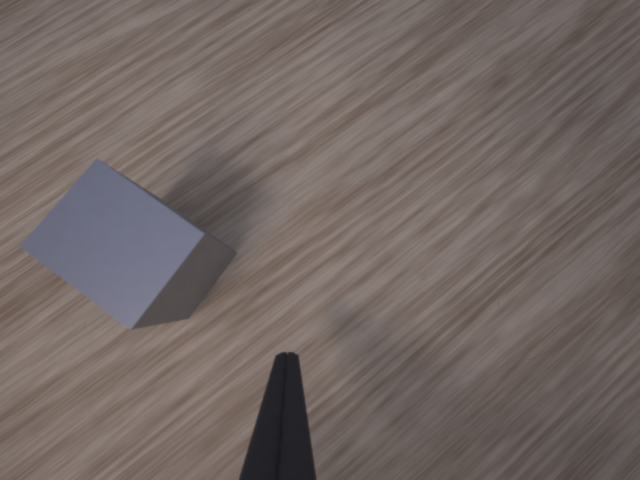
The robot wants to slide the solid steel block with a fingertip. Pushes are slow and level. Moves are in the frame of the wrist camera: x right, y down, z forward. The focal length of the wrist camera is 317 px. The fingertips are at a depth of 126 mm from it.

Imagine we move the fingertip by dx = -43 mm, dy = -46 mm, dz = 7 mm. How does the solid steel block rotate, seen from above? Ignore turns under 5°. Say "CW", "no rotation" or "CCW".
CCW

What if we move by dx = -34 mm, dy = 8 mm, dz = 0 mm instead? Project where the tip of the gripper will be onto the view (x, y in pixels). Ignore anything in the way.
(203, 379)
